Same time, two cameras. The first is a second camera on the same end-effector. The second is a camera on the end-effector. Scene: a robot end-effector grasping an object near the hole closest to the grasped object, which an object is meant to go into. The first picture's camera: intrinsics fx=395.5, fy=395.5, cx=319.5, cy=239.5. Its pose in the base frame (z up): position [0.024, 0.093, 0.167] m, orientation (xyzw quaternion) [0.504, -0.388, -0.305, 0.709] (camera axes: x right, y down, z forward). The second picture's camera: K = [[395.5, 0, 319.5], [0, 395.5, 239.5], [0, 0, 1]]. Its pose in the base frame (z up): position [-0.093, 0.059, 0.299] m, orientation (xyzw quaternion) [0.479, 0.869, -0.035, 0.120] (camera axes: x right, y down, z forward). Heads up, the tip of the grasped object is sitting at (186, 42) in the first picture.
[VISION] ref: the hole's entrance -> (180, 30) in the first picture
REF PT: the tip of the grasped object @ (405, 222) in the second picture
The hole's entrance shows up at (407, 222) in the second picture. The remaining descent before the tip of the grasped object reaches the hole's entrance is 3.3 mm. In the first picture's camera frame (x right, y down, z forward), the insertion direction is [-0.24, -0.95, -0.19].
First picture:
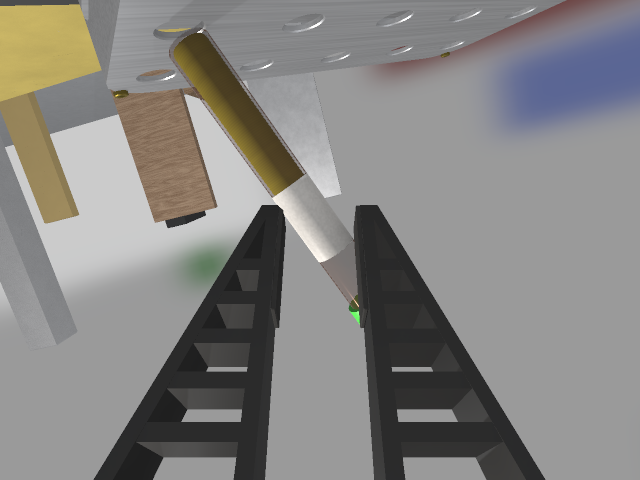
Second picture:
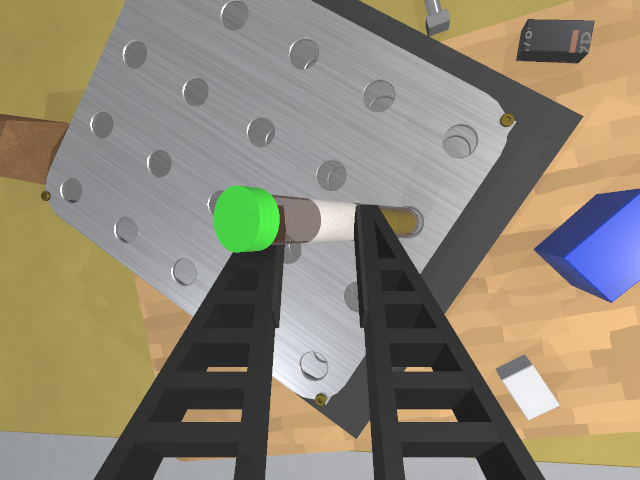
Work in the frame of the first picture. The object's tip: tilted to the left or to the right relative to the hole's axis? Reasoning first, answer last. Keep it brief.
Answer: Tip at (186, 42)
50 mm back along its center line: (294, 193)
If it were straight, that would be at (238, 219)
The difference has a component of 60.5 px to the right
At about 3.41 px/mm, that's 60.5 / 3.41 = 17.7 mm
Its back end leans asin(17.7 / 50) = 21° that way, so its tip points to the left
Final answer: left
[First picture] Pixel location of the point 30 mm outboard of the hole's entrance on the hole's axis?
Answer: (212, 141)
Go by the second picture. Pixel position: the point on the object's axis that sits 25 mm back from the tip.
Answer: (378, 222)
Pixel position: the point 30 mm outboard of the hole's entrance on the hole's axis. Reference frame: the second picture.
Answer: (404, 223)
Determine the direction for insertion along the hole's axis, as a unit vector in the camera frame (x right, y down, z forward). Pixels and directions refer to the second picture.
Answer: [0.24, -0.05, 0.97]
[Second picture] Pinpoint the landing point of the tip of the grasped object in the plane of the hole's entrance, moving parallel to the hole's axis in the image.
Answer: (405, 222)
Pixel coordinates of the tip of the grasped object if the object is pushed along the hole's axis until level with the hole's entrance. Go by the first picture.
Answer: (182, 29)
